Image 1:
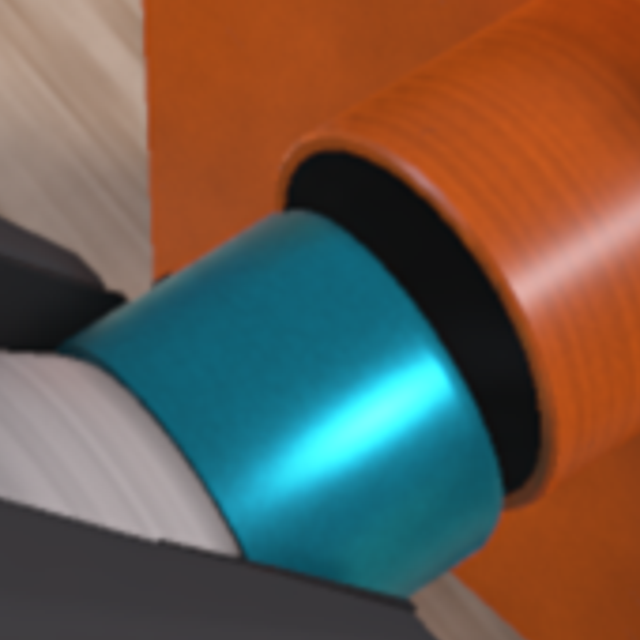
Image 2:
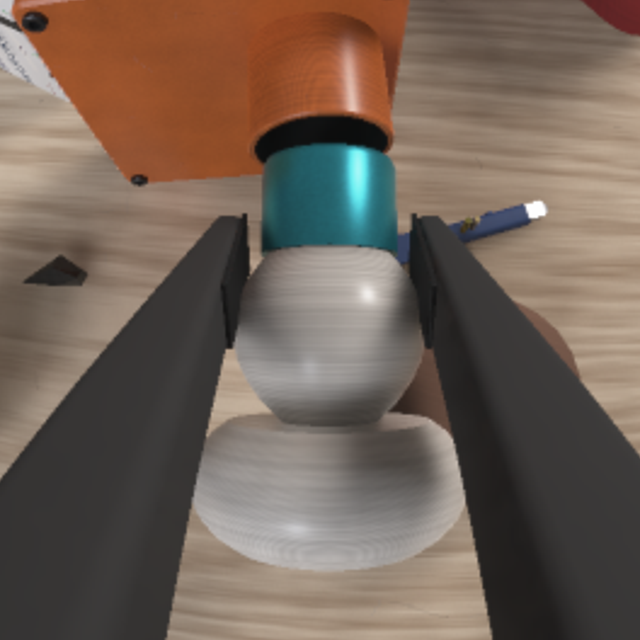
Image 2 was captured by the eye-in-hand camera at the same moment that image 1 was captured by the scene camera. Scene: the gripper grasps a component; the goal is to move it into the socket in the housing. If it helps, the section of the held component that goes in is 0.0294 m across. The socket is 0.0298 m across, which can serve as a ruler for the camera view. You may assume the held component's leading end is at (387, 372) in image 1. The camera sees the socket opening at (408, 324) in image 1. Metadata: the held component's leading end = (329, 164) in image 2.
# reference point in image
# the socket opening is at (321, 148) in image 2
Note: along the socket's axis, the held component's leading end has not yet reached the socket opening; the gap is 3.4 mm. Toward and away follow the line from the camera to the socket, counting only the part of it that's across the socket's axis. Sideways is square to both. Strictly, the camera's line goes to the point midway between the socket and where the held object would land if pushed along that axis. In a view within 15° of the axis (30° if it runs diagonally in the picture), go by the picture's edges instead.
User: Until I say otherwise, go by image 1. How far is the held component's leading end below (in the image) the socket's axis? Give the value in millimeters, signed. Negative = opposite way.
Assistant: 2.2

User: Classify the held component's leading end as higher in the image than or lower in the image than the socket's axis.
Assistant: lower

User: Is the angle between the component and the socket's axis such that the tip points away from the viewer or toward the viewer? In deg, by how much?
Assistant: toward, 9°

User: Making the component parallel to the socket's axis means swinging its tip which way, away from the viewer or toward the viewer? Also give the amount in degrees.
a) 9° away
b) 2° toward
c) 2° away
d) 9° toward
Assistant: a
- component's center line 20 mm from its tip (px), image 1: (170, 513)
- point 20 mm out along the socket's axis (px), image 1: (203, 453)
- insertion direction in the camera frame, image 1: [0.78, -0.42, 0.47]
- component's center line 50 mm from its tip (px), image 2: (329, 394)
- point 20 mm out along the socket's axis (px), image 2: (328, 233)
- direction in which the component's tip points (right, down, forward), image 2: [0.00, -0.96, 0.27]
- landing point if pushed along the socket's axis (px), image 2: (328, 151)
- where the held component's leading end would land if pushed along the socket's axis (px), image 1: (421, 350)

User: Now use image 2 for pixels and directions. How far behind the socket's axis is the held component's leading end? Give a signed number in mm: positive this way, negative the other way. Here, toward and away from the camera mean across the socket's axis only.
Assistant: 1.8

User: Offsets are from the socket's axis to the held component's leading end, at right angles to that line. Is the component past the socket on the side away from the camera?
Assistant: Yes
